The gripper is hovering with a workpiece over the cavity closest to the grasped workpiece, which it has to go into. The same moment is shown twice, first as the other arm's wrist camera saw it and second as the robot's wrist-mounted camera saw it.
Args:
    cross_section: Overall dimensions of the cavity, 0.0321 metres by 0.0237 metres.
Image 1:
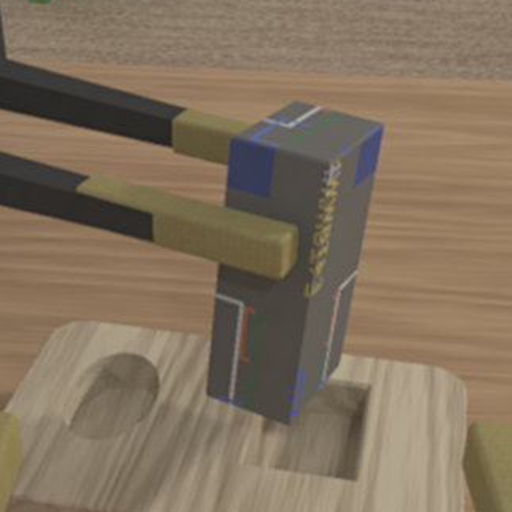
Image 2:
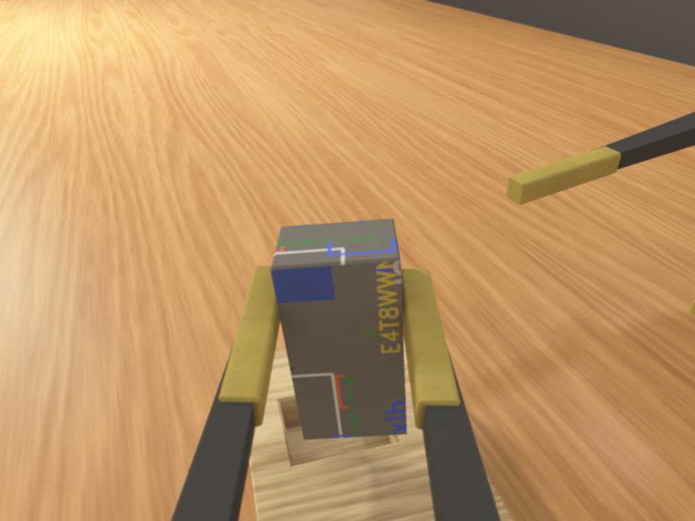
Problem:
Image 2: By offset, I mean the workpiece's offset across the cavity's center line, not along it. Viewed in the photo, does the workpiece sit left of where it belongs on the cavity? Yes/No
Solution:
No
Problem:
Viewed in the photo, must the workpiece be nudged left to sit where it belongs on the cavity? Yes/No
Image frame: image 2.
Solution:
Yes
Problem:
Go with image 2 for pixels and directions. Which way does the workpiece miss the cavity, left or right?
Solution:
right
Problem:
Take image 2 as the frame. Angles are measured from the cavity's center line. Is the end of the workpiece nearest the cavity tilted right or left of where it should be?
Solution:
right
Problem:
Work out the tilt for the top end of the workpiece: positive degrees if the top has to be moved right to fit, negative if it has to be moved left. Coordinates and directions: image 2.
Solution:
+6°
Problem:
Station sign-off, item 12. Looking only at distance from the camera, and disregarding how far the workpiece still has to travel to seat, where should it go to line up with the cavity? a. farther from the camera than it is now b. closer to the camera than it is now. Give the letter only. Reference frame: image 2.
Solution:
a
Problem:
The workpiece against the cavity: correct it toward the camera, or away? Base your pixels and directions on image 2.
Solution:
away
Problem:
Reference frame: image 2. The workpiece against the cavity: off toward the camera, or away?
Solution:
toward the camera
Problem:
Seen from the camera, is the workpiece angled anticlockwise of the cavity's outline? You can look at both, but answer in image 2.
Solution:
No
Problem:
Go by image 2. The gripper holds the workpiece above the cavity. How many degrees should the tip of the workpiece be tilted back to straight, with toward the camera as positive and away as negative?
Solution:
-2°
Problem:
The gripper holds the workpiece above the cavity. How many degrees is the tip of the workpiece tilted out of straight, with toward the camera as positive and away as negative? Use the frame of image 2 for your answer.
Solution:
+2°
